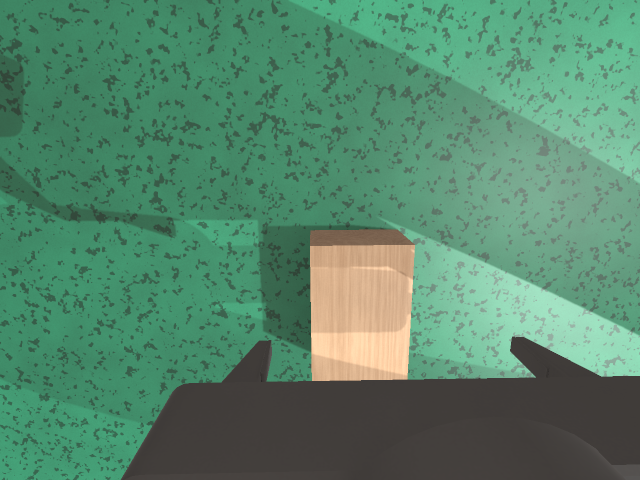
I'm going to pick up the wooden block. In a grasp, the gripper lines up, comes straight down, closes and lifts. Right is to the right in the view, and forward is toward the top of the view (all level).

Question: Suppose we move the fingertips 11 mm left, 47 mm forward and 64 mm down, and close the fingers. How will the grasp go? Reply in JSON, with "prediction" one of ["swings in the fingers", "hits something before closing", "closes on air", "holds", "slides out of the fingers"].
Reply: {"prediction": "closes on air"}

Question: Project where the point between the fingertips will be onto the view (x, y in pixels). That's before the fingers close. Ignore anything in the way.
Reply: [354, 220]

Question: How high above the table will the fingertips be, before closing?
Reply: 16 mm

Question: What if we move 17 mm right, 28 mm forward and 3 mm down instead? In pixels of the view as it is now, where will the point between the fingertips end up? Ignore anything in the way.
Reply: [430, 286]
